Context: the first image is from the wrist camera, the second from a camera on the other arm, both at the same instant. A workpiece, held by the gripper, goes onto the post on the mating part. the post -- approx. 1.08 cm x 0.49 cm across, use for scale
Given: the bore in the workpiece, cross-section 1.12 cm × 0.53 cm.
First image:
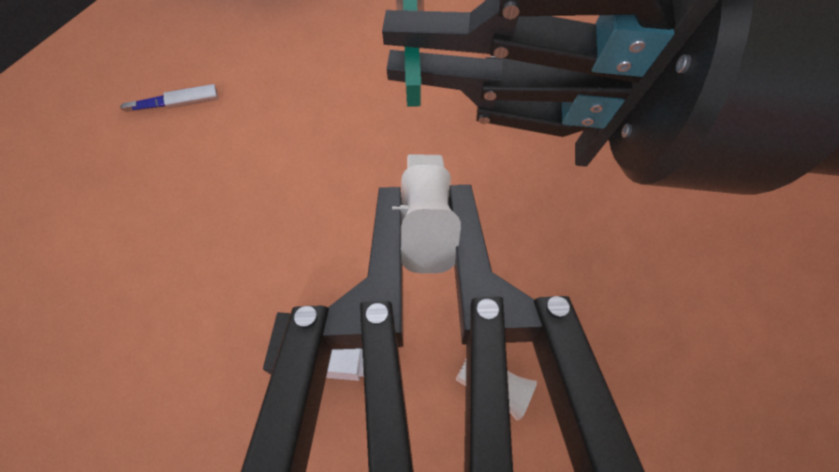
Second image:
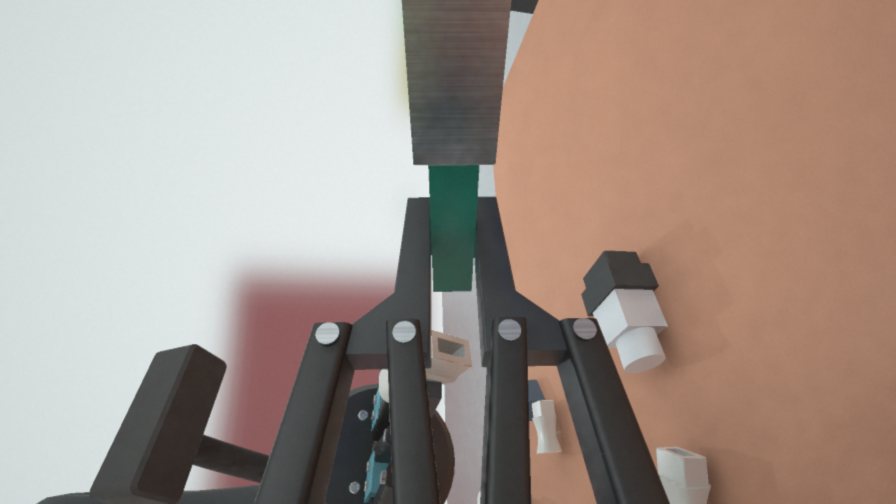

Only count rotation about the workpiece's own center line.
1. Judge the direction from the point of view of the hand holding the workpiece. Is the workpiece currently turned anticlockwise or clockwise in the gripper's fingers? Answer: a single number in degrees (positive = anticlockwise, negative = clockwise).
-4

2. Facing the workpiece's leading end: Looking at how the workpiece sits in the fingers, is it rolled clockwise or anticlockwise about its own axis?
anticlockwise

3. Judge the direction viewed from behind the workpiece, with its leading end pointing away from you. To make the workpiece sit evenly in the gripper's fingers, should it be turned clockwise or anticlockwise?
anticlockwise

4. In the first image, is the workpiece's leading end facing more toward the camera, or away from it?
away
